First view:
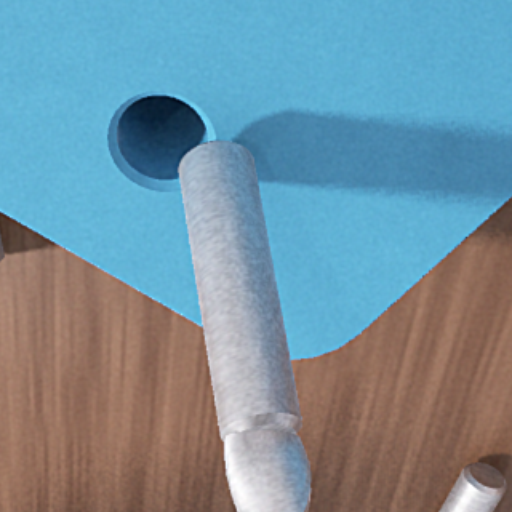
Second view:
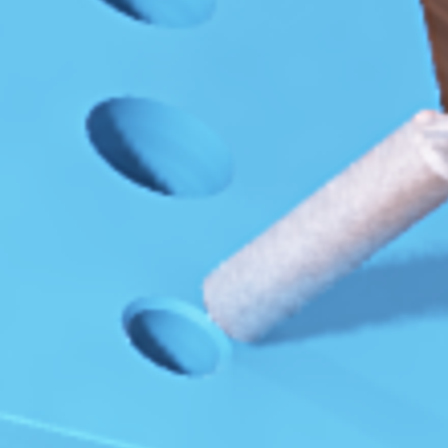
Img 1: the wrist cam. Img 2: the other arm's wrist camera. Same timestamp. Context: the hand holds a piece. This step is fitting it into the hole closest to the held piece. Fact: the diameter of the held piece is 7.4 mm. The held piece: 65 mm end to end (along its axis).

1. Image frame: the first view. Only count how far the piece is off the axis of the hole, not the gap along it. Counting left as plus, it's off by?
-5.2 mm

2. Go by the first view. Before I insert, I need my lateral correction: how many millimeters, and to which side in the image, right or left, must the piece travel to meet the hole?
5.2 mm, left

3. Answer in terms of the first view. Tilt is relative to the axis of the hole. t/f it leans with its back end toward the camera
false

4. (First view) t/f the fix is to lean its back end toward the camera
true

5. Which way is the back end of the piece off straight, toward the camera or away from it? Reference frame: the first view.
Away from the camera, by 20°.

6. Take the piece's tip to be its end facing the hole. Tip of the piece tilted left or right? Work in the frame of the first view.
Left
